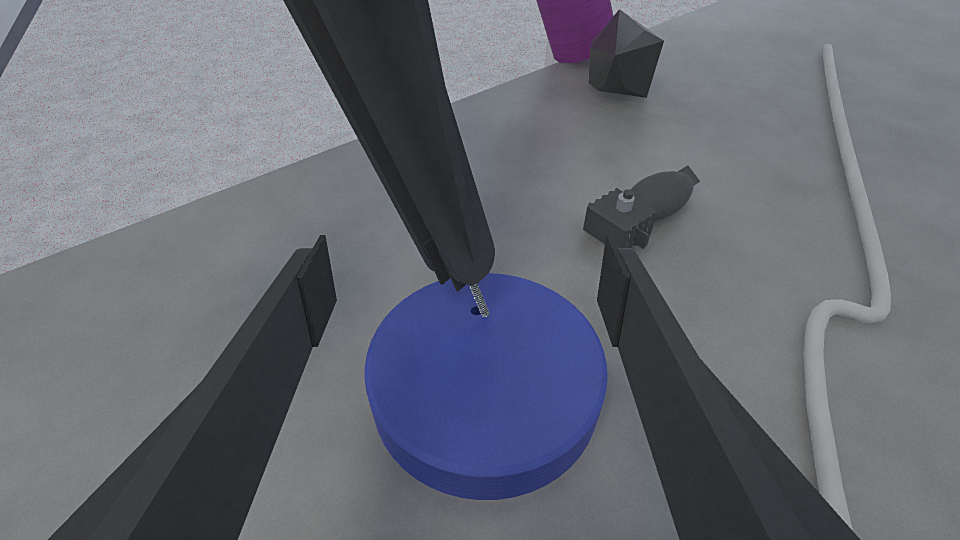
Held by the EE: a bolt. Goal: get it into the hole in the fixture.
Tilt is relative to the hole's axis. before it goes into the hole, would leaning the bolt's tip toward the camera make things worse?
yes

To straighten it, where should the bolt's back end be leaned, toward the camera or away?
It should be leaned toward the camera.

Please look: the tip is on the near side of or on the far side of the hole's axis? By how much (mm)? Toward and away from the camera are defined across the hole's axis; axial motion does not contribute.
near side, 3 mm

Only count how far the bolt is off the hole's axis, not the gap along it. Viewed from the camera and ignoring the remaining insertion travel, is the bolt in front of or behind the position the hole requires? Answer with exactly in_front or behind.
in_front

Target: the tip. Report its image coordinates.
[485, 314]

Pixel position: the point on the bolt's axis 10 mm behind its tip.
[477, 294]

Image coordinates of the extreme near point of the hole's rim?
[476, 315]
